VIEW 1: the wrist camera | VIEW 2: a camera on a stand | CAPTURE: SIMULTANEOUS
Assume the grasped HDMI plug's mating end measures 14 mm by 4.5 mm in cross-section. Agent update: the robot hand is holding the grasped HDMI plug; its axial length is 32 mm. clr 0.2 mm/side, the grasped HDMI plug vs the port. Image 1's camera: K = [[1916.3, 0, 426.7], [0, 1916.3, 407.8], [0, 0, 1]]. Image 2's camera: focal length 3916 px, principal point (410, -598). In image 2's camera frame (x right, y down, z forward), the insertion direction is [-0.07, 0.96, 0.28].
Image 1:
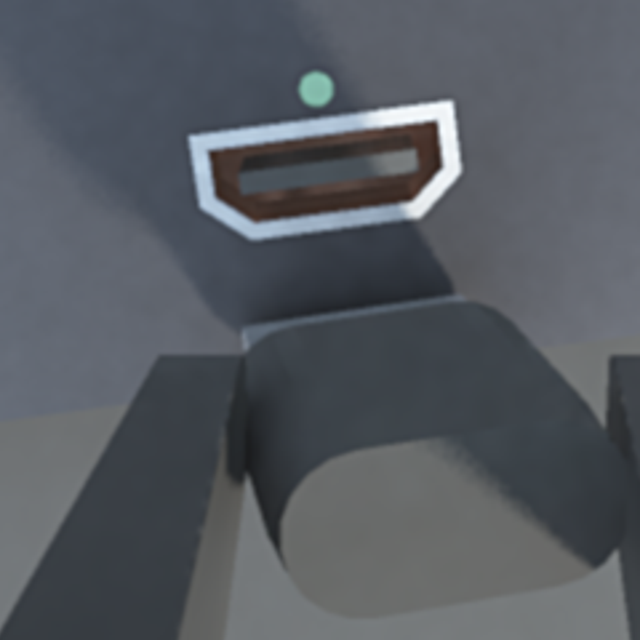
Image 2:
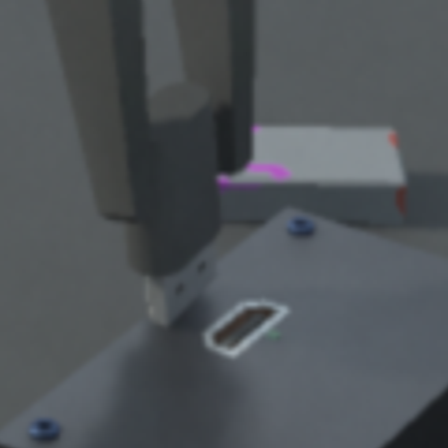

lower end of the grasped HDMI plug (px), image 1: (355, 343)
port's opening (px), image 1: (328, 173)
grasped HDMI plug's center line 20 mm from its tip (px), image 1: (413, 442)
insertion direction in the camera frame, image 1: [-0.05, -0.26, 0.97]
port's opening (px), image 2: (242, 326)
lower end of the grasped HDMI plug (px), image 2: (179, 298)
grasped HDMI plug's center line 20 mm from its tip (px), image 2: (170, 182)
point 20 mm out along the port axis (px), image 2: (250, 203)
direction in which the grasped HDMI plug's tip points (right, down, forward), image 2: [0.05, 0.93, 0.36]
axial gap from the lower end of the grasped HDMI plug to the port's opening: 1 mm
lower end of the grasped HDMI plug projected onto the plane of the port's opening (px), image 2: (179, 305)
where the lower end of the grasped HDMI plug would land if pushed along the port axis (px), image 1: (355, 339)
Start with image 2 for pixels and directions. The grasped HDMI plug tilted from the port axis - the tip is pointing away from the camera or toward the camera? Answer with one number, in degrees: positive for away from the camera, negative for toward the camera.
5
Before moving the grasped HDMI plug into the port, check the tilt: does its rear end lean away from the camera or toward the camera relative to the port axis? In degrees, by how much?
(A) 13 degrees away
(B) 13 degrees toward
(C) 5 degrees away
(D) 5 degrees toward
D
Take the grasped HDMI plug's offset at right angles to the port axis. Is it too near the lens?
No
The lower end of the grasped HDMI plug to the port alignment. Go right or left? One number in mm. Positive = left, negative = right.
-9
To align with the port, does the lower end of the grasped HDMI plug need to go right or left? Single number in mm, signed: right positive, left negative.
9
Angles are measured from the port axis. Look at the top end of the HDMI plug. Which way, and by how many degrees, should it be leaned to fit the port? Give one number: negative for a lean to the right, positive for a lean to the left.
-7°
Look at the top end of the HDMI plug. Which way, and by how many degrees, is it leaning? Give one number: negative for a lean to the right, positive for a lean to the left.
+7°
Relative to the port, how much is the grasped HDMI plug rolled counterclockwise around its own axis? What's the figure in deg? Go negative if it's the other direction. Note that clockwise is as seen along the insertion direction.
-1
